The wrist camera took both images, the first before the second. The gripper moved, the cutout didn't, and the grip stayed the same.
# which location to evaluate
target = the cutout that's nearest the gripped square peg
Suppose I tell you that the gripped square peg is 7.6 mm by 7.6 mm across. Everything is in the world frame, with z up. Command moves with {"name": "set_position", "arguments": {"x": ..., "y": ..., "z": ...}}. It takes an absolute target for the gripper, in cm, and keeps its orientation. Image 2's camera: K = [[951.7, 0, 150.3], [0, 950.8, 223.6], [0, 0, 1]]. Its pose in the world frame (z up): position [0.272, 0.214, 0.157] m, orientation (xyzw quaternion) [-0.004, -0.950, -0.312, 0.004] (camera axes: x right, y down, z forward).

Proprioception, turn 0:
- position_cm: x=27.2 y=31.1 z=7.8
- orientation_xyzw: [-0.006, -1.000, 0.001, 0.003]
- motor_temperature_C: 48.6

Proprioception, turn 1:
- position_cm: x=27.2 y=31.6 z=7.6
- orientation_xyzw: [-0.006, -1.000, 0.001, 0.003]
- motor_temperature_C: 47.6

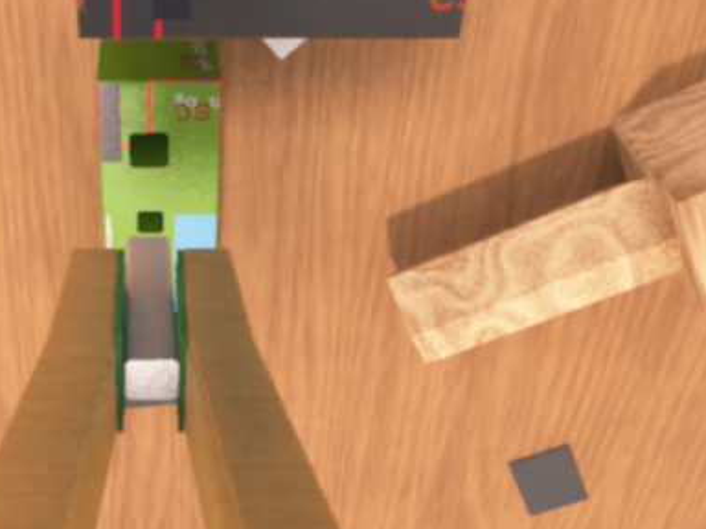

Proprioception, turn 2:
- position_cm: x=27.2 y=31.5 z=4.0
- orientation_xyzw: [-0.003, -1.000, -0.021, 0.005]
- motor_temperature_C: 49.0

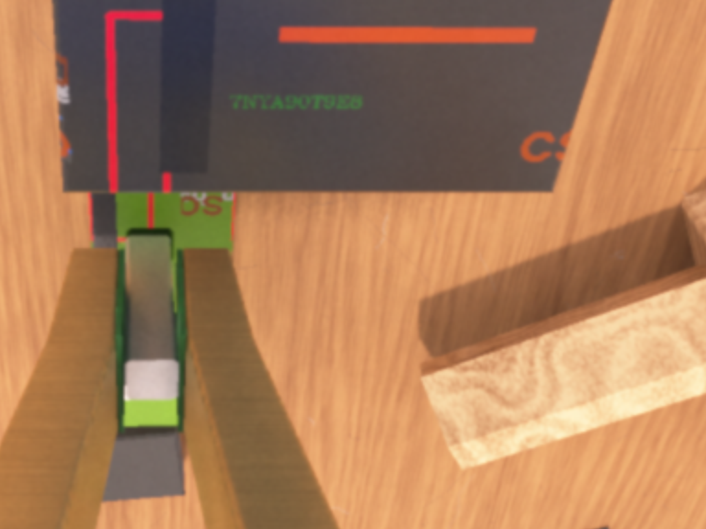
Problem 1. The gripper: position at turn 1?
x=27.2 y=31.6 z=7.6
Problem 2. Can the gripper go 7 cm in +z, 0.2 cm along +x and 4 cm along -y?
{"name": "set_position", "arguments": {"x": 27.4, "y": 27.5, "z": 11.0}}
